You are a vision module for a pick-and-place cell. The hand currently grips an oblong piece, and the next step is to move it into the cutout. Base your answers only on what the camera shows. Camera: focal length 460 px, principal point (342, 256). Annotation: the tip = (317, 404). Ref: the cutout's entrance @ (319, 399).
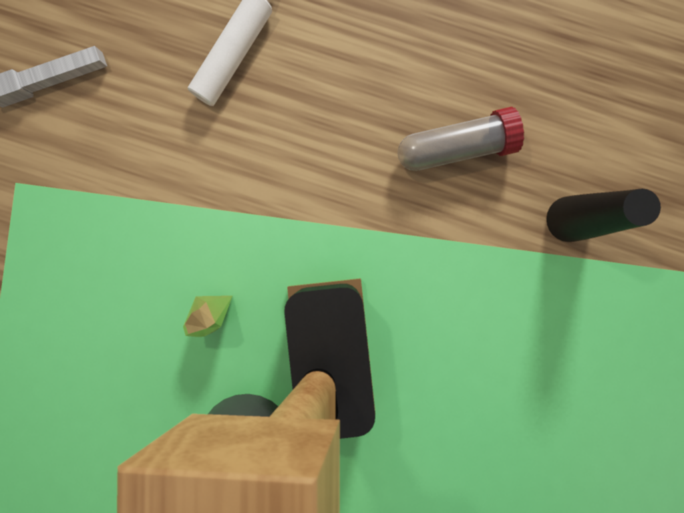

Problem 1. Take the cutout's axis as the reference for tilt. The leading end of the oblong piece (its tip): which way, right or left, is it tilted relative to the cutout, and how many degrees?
Right, 7°
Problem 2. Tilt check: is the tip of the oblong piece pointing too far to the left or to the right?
right
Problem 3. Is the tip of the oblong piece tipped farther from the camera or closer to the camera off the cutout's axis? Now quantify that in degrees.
0°
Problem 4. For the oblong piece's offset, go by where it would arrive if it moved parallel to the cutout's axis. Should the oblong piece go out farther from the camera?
Yes
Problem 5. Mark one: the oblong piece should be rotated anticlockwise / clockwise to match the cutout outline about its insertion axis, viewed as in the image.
anticlockwise
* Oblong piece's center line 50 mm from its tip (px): (297, 438)
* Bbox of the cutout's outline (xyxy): [301, 368, 338, 429]
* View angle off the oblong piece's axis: 19°
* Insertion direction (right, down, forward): [0.00, 0.00, 1.00]
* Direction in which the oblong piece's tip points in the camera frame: [0.12, 0.03, 0.99]
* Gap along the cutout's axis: 22.1 mm
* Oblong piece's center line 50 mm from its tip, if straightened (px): (311, 441)
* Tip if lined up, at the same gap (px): (317, 411)
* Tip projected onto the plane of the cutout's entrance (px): (319, 392)
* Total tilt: 7°
